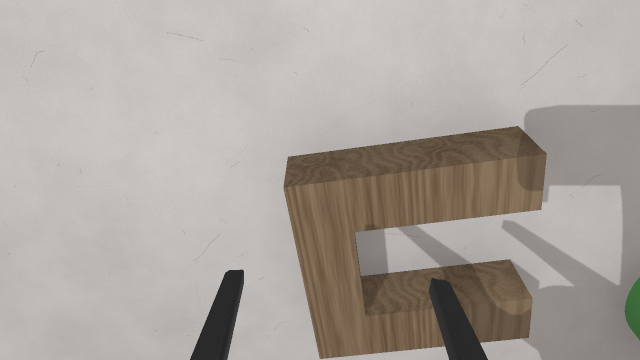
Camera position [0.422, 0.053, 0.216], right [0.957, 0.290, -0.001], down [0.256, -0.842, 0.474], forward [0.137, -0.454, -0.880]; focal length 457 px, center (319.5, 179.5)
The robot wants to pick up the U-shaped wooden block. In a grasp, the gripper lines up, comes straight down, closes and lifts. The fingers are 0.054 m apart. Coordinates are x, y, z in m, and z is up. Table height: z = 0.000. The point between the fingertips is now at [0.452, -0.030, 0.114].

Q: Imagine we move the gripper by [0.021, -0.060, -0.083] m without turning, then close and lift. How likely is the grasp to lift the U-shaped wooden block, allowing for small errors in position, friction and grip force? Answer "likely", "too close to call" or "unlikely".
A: too close to call

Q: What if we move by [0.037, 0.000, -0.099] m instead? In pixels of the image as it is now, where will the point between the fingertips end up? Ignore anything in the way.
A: [403, 162]

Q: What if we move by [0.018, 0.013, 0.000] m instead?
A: [410, 260]
